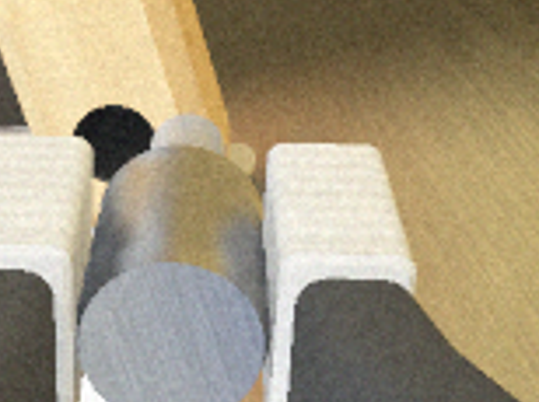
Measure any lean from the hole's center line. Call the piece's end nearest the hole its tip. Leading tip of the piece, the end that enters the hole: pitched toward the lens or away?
Away

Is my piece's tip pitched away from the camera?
Yes.

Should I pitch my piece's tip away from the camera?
No.

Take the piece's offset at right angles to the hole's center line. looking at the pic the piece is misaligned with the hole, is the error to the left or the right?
to the right

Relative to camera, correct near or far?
Far
